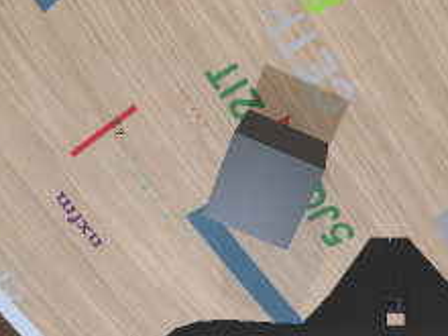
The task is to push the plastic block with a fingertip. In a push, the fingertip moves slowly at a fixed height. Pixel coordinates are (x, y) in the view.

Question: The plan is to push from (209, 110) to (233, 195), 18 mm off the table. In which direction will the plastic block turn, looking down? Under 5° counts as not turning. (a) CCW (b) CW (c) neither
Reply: a

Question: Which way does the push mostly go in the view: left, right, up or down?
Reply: down
